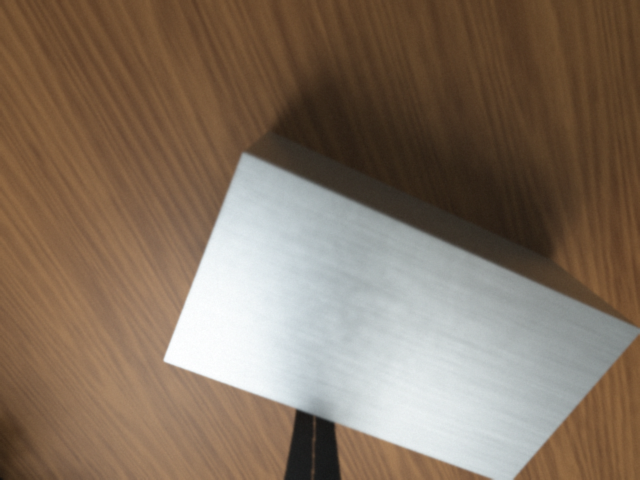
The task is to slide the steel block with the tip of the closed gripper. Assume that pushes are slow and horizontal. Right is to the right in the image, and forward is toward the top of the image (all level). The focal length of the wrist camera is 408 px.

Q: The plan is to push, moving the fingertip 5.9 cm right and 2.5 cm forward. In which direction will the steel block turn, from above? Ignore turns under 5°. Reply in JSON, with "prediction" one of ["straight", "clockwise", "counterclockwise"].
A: {"prediction": "counterclockwise"}

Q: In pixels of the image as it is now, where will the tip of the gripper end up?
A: (499, 348)

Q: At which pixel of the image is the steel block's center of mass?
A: (385, 303)

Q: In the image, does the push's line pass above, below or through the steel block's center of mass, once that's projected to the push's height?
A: Below it

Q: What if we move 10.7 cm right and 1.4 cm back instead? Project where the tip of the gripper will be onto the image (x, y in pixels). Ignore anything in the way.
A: (617, 443)
